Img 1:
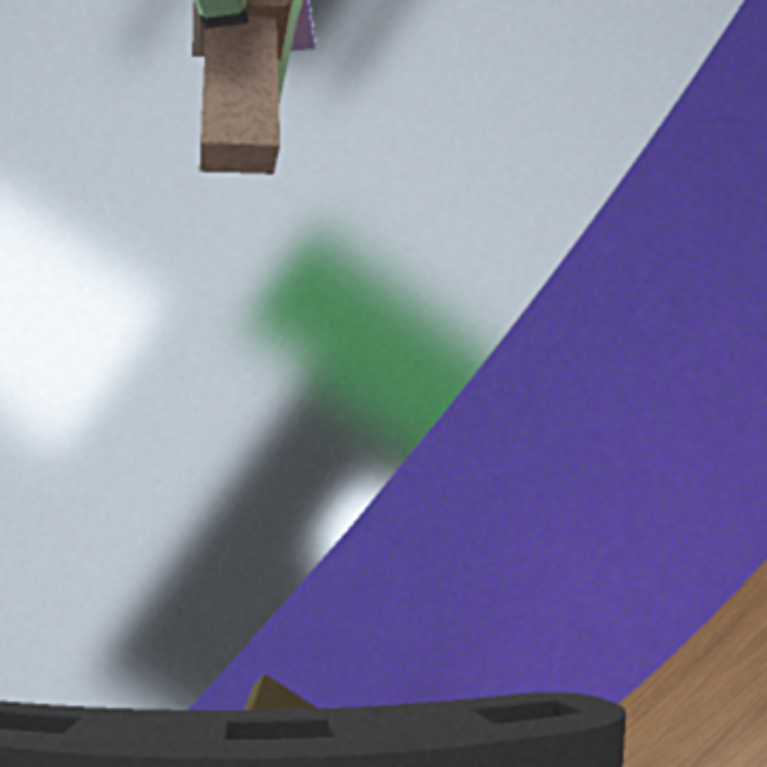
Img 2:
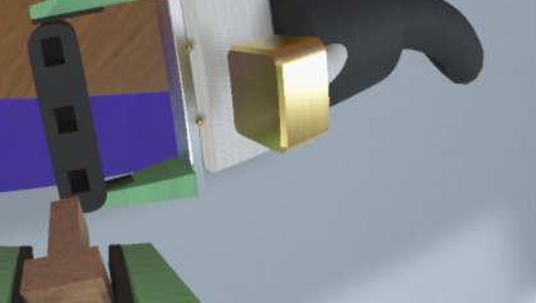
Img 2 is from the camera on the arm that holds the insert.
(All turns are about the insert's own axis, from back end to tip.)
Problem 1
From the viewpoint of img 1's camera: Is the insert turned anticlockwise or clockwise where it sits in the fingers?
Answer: Clockwise
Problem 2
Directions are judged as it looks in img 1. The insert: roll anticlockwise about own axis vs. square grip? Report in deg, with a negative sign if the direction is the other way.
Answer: -15
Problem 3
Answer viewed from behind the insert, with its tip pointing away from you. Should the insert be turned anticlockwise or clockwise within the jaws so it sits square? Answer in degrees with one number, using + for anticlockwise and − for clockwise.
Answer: -15
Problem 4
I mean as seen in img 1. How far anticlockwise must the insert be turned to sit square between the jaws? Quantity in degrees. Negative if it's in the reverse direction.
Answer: 15
